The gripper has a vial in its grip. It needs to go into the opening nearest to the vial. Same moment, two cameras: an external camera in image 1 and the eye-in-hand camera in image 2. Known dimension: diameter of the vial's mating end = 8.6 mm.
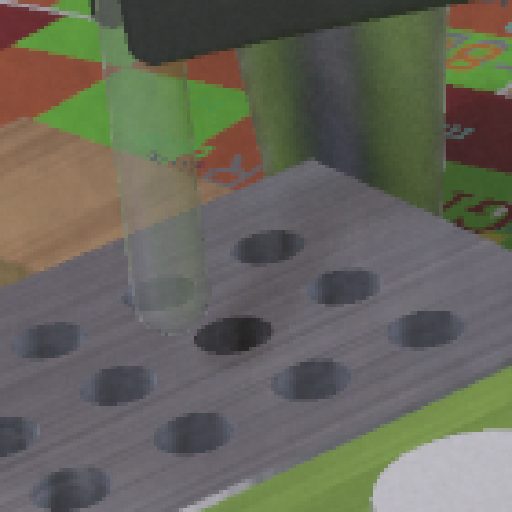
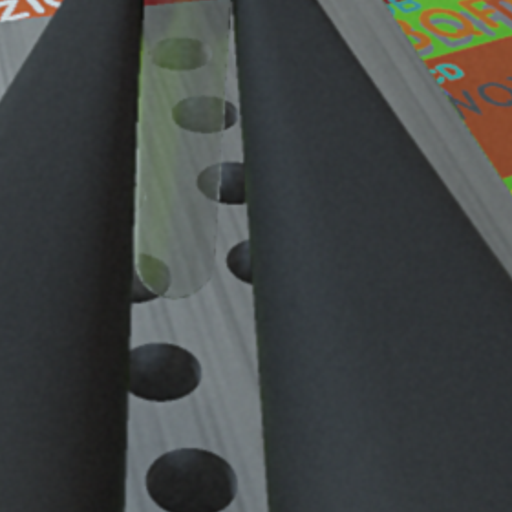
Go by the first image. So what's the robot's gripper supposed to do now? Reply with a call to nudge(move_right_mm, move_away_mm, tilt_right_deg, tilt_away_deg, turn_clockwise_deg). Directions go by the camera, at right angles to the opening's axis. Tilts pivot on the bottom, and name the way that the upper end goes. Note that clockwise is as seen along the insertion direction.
nudge(0.4, -1.5, -2, -2, 0)
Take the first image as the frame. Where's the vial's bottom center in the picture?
(175, 331)
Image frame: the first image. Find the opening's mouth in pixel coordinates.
(194, 433)
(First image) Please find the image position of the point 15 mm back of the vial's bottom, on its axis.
(160, 204)
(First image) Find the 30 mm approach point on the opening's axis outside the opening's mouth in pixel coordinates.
(157, 190)
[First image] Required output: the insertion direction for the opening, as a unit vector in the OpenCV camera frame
[0.16, 0.78, 0.61]
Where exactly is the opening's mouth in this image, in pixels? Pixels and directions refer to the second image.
(159, 371)
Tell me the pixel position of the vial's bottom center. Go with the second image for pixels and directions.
(173, 288)
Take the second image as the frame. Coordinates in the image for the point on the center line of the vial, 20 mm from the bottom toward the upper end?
(180, 143)
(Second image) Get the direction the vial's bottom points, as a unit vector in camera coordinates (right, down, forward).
[0.02, 0.82, 0.57]
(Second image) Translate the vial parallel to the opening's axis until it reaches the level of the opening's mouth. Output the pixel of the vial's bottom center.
(172, 372)
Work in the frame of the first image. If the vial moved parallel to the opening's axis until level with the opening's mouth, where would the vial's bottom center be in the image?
(190, 428)
